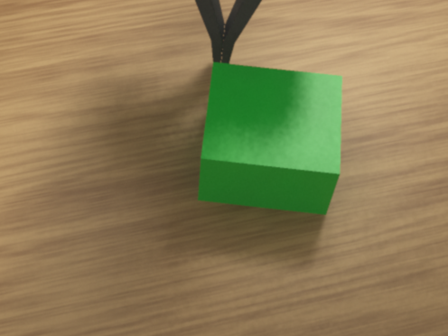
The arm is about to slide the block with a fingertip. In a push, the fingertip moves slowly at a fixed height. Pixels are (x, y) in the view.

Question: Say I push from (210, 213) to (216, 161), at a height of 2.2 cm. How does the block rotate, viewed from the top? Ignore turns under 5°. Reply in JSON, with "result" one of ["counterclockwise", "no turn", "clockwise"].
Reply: {"result": "clockwise"}
